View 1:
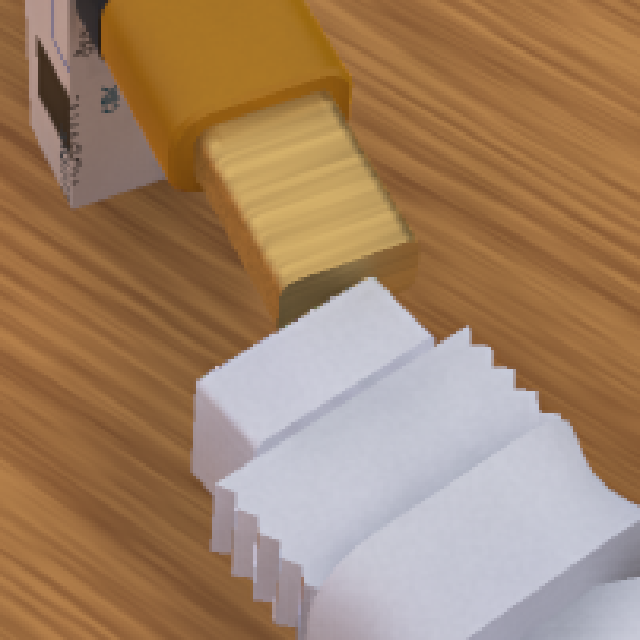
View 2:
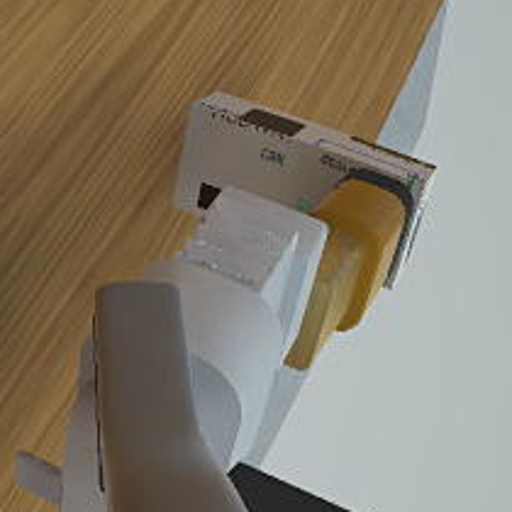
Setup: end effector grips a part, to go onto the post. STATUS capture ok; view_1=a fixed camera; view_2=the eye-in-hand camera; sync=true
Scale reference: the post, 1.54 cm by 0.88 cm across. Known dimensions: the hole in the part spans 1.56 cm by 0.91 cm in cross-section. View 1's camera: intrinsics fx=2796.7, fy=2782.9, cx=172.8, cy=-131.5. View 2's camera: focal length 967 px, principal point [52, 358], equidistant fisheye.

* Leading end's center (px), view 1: [281, 372]
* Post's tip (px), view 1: [349, 286]
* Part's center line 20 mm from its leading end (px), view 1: [412, 512]
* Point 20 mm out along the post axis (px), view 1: [440, 448]
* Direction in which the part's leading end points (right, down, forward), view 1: [-0.60, -0.56, 0.57]
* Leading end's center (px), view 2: [262, 263]
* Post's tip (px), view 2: [293, 320]
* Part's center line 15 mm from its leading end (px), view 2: [222, 326]
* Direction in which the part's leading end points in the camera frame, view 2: [0.50, -0.62, 0.60]
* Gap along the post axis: 3.0 mm
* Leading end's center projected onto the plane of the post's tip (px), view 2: [269, 256]
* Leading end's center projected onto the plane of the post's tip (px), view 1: [268, 349]
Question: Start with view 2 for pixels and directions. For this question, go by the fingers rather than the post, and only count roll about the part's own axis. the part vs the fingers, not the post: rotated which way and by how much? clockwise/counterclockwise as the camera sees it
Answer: clockwise, 2.3°
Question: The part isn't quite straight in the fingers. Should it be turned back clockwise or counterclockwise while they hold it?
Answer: It should be turned back counterclockwise, 2.3 degrees.
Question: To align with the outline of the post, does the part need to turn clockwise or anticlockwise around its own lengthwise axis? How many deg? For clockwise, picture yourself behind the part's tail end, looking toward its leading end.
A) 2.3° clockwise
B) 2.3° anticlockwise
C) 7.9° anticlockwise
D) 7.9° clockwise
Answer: B
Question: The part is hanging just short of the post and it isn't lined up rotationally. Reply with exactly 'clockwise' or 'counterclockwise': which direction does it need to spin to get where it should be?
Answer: counterclockwise
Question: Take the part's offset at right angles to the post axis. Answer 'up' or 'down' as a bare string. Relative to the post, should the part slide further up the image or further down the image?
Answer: down
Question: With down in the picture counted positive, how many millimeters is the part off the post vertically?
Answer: -9.3 mm
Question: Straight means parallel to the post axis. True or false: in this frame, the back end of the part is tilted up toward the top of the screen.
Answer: False
